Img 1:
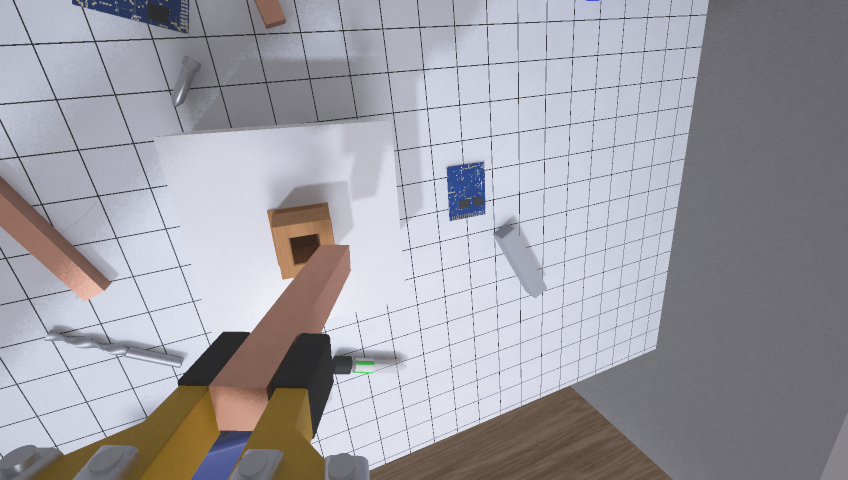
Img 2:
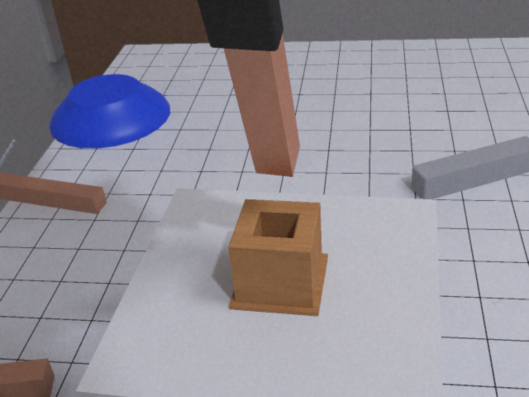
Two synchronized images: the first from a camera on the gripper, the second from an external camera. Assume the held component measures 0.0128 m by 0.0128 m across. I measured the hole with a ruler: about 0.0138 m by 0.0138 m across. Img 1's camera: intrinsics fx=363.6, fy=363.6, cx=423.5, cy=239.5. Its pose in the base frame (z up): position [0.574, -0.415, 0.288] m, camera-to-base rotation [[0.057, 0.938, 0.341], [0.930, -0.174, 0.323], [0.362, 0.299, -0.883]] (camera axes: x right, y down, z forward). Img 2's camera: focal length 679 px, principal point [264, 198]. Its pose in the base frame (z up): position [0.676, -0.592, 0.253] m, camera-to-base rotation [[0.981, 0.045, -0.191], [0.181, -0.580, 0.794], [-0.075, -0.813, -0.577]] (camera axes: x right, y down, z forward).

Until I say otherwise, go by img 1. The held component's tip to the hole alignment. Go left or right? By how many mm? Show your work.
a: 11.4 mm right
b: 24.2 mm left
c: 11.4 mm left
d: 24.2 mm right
Leading end at [336, 257], hole at [306, 249]
Gap along the axis ≈ 18.4 mm
Pushed straight in, it lands at [330, 245]
Its miss has a component of 24.0 px right
Scale that way ≈ 2.1 px/mm
Offset = 24.0 / 2.1 = 11.4 mm
Answer: c

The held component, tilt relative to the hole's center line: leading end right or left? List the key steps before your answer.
Leading end at [336, 257]
50 mm back along its center line: [298, 317]
If it were straight, that would be at [358, 309]
The difference has a component of 59.4 px left
At about 3.19 px/mm, that's 59.4 / 3.19 = 18.6 mm
Its rear end leans asin(18.6 / 50) = 22° that way, so its leading end points right
Answer: right

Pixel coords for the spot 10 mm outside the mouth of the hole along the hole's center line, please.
[308, 256]

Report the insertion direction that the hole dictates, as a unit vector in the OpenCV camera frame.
[-0.36, -0.30, 0.88]

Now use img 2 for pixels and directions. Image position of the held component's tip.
[278, 159]

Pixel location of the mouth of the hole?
[275, 223]

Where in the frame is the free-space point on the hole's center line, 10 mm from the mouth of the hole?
[273, 199]

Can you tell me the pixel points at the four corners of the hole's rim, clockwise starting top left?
[259, 210], [298, 212], [292, 237], [252, 234]

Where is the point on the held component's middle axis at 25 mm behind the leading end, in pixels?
[268, 112]

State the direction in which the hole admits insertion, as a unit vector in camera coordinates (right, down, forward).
[0.07, 0.81, 0.58]

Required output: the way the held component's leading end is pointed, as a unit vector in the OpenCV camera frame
[0.14, 0.53, 0.83]

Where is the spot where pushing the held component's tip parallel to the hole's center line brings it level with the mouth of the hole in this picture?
[281, 203]
